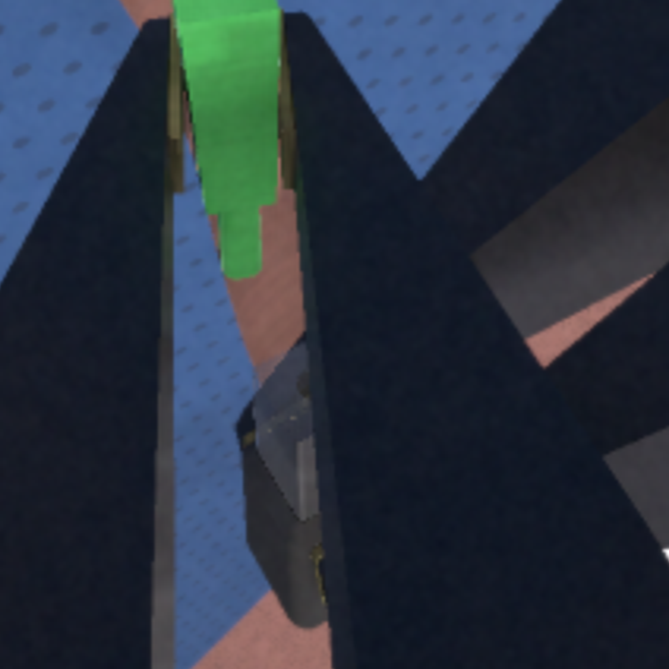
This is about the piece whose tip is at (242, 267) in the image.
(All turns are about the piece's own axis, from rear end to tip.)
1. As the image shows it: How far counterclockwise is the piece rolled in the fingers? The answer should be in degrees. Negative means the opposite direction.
8
